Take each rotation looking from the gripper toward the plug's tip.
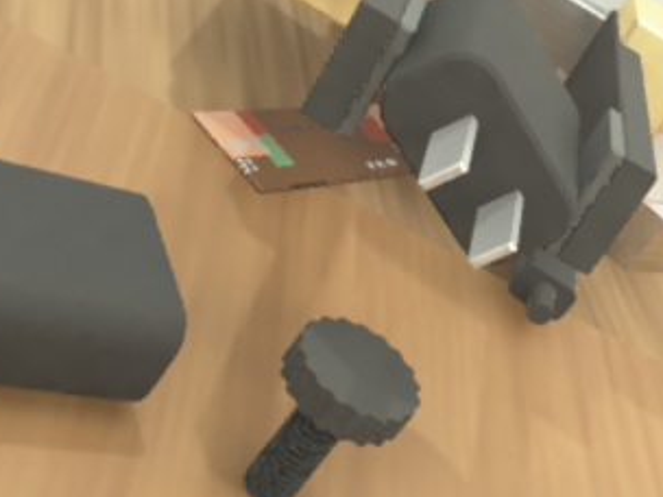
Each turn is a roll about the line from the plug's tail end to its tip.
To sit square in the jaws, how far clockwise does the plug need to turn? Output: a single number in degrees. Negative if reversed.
30

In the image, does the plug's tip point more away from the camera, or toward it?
toward

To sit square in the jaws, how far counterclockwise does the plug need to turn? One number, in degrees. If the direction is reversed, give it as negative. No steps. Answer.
-30
